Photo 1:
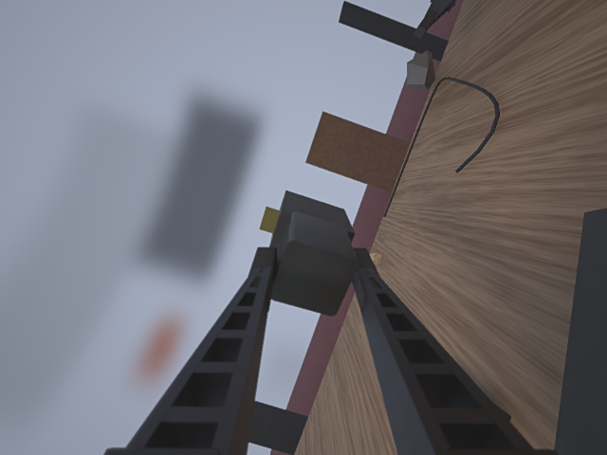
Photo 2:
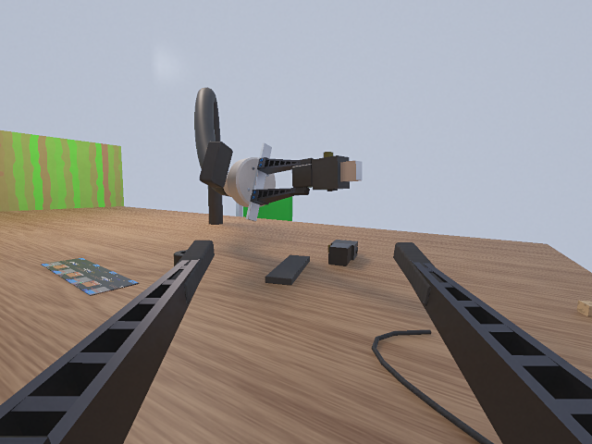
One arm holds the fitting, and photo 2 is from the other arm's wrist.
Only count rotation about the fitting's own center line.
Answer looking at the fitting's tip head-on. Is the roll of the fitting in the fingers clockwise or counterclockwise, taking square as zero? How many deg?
Counterclockwise, 18°
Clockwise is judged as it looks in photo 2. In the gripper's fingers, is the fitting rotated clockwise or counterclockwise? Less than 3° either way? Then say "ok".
Counterclockwise
